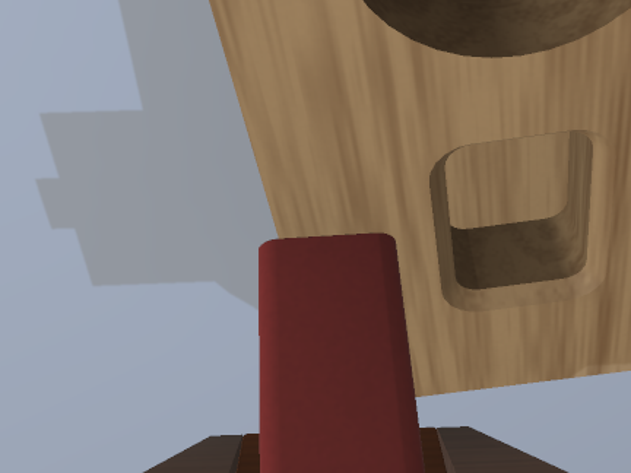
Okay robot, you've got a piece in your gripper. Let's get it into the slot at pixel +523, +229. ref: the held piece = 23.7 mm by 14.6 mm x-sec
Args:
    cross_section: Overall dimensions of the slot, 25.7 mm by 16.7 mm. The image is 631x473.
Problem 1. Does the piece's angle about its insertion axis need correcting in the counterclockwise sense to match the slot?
Yes.
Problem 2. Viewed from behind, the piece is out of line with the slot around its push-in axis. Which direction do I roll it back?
Counterclockwise
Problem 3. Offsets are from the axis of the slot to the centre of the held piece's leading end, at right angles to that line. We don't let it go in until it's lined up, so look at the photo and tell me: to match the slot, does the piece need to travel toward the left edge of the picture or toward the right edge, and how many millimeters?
Toward the right edge, 23.4 mm
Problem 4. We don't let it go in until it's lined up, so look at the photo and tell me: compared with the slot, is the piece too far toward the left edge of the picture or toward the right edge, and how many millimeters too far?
Toward the left edge, 23.4 mm
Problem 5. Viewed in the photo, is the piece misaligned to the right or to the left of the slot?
Left
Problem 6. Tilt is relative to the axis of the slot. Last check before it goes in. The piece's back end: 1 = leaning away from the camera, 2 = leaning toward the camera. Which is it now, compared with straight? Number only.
1
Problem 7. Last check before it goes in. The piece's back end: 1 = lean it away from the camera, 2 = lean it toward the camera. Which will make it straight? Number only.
2
